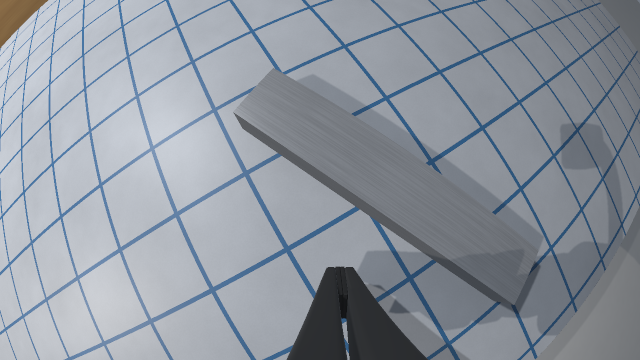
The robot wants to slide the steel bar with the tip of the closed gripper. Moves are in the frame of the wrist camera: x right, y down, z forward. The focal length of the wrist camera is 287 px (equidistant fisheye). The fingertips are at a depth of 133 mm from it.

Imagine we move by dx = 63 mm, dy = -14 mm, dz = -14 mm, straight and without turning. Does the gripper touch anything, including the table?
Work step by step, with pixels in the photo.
Path of the gripper's tip: (339, 278) to (474, 251)
Height above the table: 17 mm to 35 mm
Nothing is in the way.
Answer: No
